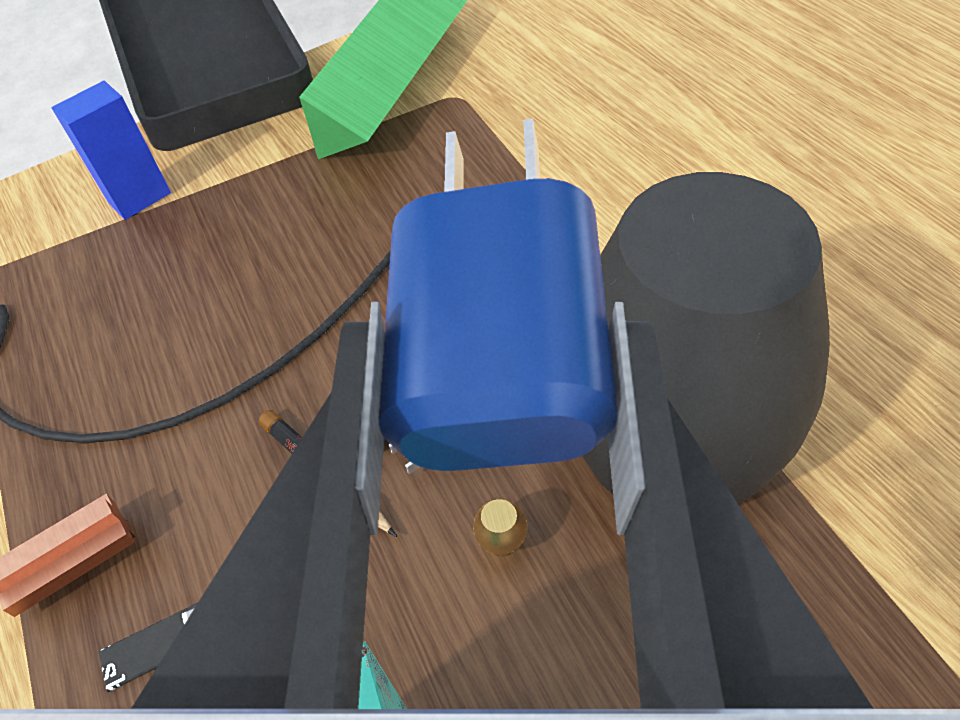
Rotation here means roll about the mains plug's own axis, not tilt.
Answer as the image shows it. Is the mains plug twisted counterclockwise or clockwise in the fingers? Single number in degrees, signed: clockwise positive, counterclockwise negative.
-12
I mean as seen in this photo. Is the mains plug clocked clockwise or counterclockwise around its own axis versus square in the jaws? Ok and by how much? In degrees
Counterclockwise, 12 degrees
